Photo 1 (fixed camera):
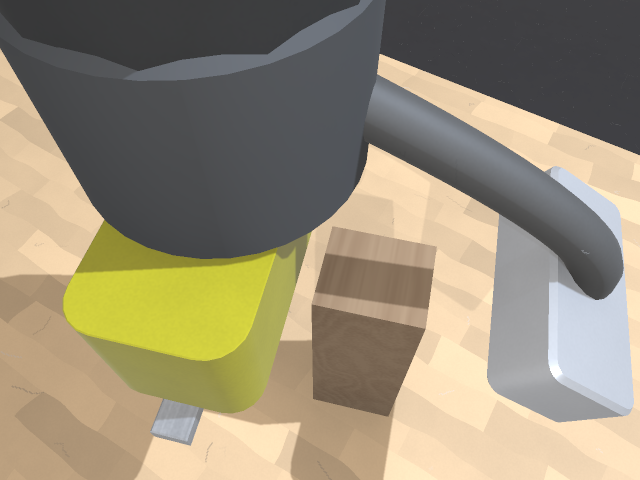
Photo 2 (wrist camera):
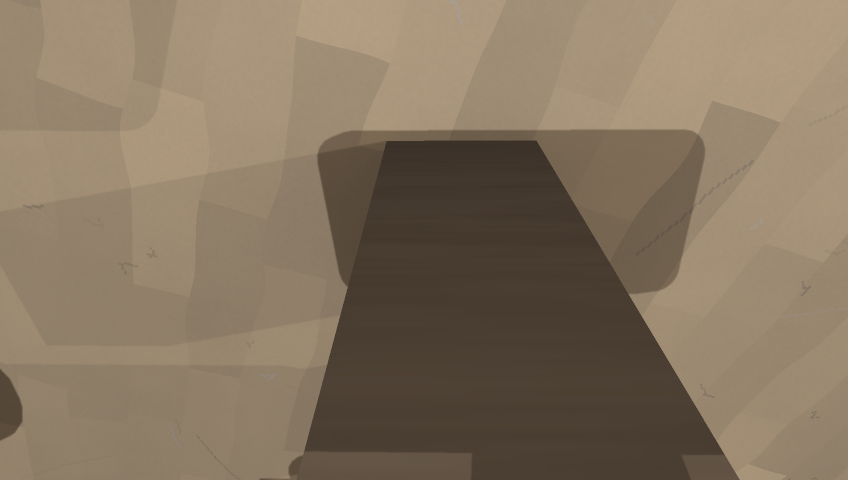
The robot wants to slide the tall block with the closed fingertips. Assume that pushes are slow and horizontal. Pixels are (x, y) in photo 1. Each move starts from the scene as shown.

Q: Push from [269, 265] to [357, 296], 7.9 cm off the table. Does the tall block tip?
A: Yes

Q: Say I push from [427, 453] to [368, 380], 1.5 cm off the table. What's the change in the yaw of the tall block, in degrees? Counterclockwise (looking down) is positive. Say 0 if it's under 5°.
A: 0
